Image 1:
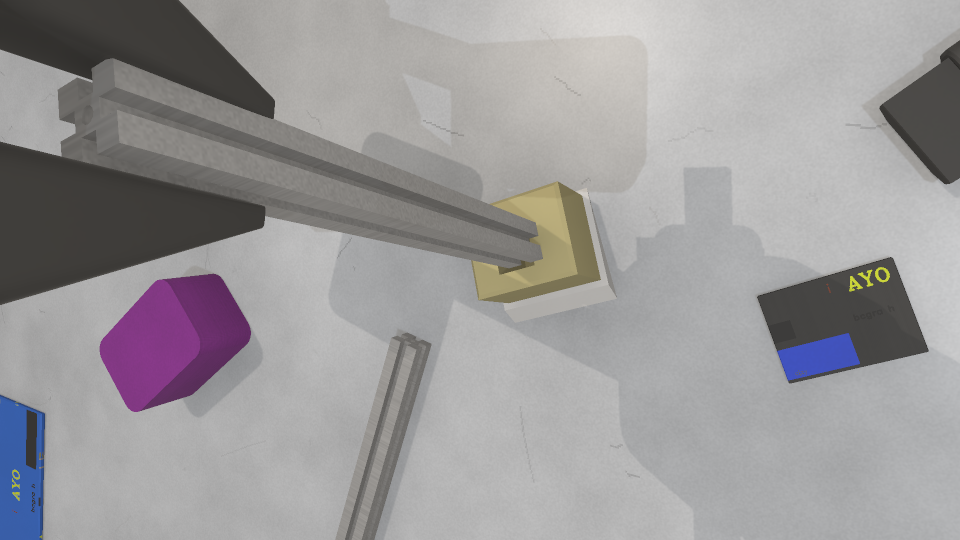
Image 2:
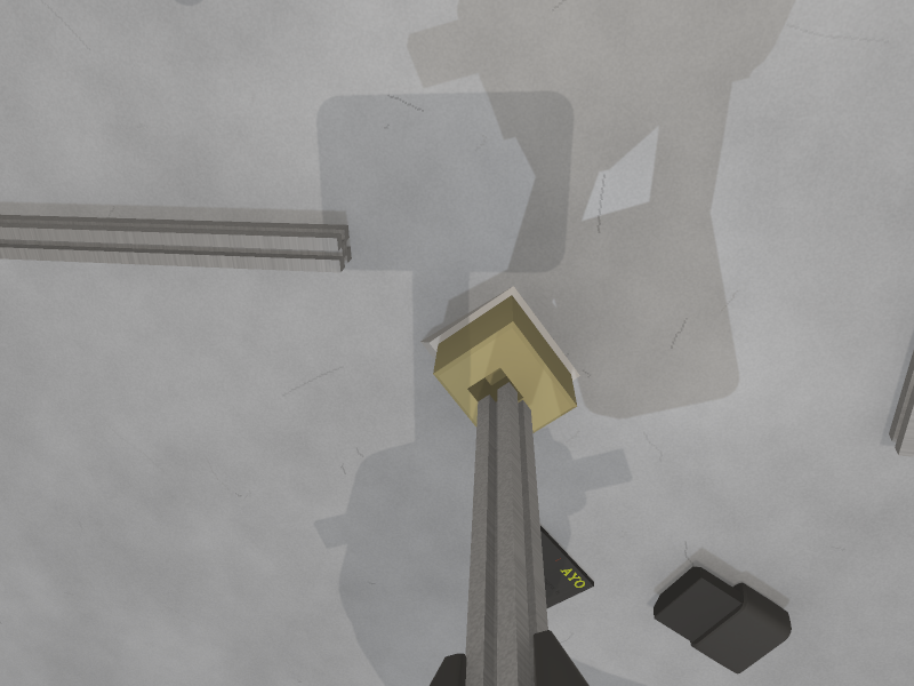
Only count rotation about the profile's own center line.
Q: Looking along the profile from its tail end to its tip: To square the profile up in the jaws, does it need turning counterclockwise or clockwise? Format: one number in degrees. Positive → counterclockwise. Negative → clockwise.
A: -16
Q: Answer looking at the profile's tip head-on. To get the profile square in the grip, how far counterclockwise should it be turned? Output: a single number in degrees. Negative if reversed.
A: +16
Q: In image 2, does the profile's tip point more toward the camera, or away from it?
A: away
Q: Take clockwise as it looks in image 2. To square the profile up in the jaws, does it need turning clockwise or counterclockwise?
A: clockwise
